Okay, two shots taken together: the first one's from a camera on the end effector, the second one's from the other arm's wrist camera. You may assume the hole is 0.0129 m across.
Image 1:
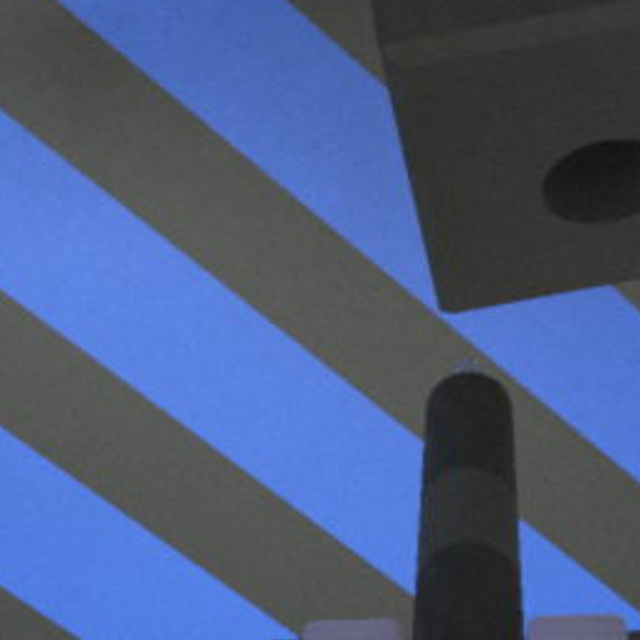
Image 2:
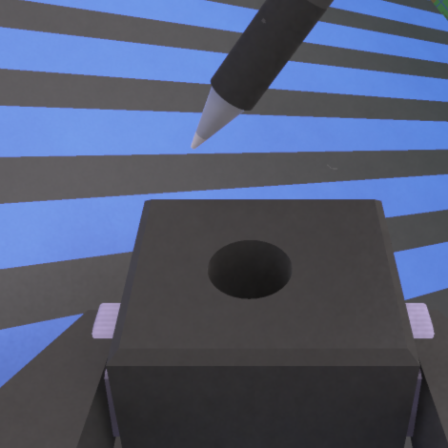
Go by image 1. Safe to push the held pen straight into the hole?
No. Tilt the held pen's rear end 2° right and 34° to the far side, pivoting on its leading end. Shift the held pen 1.66 cm right and 0.89 cm to the near side. Then slide it straight in.

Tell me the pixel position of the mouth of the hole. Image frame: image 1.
(607, 182)

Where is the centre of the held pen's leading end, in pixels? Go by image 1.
(469, 361)

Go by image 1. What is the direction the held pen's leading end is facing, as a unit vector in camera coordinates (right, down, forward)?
[-0.01, -0.34, 0.94]

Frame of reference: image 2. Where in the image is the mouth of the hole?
(249, 268)

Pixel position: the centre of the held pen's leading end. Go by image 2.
(192, 147)

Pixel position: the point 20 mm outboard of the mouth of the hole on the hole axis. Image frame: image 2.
(248, 159)

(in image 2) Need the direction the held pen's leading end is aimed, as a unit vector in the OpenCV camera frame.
[-0.56, 0.71, 0.42]

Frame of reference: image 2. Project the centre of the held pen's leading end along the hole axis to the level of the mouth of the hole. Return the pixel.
(196, 202)

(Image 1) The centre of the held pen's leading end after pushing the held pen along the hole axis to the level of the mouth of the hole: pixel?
(453, 269)

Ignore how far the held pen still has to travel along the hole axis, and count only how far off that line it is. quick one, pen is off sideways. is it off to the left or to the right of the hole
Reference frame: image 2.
to the left
